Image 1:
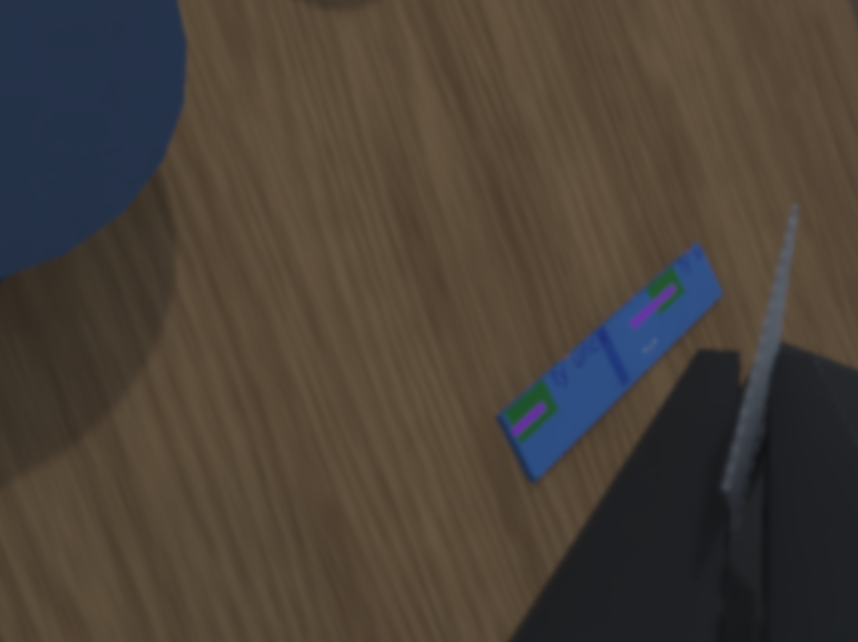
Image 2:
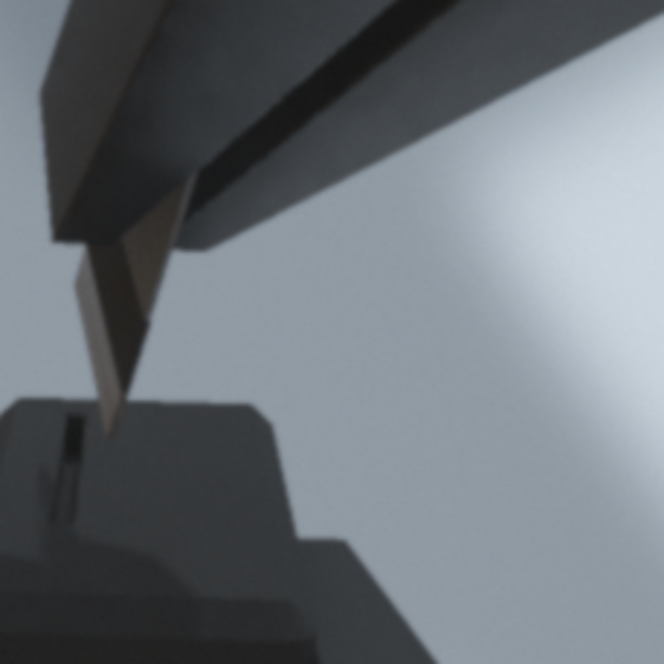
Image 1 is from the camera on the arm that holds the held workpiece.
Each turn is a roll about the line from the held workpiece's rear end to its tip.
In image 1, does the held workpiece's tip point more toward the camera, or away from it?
Away
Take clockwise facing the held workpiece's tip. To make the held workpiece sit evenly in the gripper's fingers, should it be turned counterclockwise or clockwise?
Clockwise
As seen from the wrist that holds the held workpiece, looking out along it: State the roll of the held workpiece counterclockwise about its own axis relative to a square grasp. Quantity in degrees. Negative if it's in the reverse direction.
-10.9
